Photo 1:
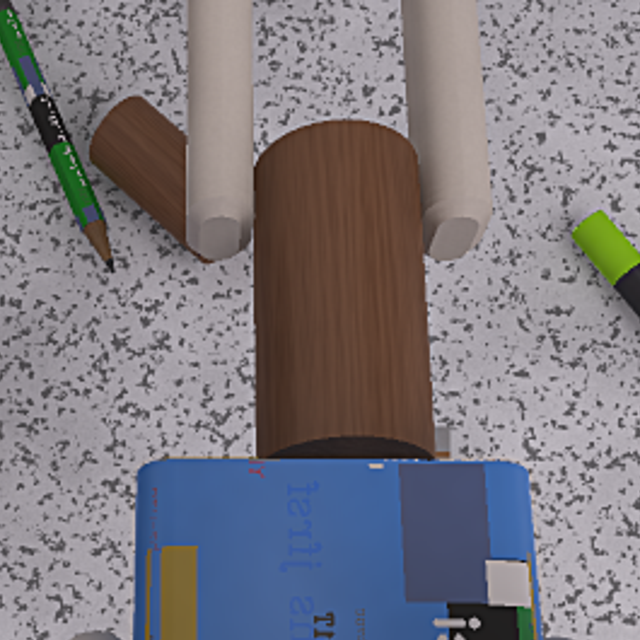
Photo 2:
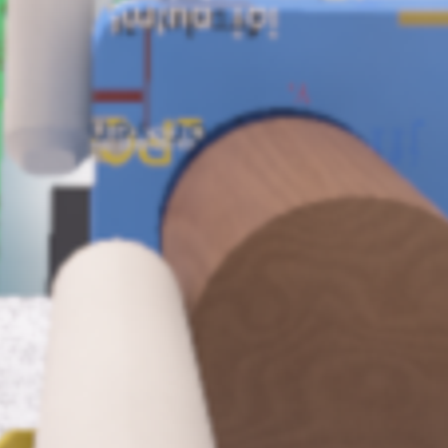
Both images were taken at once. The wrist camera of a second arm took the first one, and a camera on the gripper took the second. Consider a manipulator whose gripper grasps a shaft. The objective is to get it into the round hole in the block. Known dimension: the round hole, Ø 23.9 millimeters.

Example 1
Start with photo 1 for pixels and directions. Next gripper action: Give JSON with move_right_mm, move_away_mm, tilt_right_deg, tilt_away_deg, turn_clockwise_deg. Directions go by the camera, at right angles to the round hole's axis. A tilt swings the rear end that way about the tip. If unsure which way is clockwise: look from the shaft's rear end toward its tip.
{"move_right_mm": 0.0, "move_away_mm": -0.1, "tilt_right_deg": 0, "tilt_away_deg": 0, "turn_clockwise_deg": 0}

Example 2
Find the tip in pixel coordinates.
(345, 472)

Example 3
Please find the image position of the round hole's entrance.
(347, 522)

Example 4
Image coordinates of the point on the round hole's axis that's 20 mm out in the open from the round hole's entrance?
(342, 382)

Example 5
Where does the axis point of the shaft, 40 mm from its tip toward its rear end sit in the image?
(335, 210)

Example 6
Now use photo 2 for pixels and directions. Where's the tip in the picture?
(287, 244)

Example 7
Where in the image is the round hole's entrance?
(280, 229)

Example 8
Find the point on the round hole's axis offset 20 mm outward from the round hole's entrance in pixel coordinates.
(302, 269)

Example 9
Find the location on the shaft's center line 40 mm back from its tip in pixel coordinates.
(342, 342)

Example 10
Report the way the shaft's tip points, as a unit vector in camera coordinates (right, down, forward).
[0.00, -0.18, 0.98]

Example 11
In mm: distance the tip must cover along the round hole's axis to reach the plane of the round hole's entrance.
7 mm

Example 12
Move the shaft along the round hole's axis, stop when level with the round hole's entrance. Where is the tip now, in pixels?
(280, 231)

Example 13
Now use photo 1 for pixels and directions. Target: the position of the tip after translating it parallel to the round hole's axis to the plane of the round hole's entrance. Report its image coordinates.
(346, 522)

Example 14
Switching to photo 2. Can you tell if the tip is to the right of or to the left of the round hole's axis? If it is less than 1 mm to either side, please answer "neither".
neither
